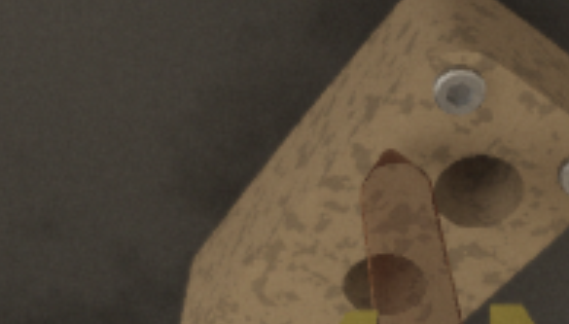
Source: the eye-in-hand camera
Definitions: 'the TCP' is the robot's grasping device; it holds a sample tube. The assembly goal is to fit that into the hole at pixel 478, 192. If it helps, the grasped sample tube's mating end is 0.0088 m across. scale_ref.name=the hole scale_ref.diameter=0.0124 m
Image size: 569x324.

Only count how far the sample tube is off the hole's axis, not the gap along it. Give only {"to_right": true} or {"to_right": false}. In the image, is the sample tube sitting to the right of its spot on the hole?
{"to_right": false}

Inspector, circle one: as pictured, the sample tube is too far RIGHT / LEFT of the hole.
Left

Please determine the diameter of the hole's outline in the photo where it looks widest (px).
92 px

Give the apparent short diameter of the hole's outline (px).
72 px

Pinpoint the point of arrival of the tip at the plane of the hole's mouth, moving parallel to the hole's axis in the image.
(389, 145)

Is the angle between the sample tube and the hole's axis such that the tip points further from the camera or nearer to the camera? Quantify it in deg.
Nearer, 1 deg

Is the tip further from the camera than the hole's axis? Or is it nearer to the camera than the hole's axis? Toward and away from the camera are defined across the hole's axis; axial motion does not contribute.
Nearer

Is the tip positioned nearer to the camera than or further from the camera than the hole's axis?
Nearer

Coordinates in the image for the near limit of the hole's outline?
(475, 155)

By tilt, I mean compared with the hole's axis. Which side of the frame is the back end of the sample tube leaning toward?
Right

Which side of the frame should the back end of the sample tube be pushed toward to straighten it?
Left

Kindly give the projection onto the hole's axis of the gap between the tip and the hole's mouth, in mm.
2.2 mm

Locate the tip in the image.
(390, 155)

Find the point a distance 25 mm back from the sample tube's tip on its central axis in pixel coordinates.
(413, 290)
